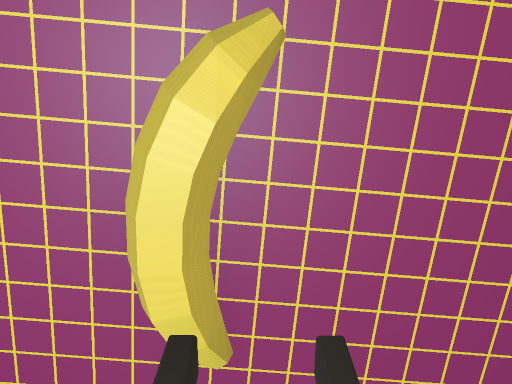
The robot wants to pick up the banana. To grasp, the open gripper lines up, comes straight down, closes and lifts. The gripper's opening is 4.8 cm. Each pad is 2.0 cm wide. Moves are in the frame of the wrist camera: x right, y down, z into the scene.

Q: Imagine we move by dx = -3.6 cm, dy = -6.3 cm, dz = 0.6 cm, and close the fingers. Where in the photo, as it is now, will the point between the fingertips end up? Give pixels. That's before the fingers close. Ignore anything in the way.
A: [171, 201]

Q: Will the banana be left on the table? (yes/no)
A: no

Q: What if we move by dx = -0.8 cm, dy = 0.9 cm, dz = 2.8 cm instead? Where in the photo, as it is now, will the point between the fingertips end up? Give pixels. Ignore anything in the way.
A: [238, 348]

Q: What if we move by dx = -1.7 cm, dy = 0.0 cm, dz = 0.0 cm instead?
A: [215, 353]

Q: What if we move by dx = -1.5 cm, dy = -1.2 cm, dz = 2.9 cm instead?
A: [225, 305]

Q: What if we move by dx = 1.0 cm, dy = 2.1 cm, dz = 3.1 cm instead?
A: [277, 369]
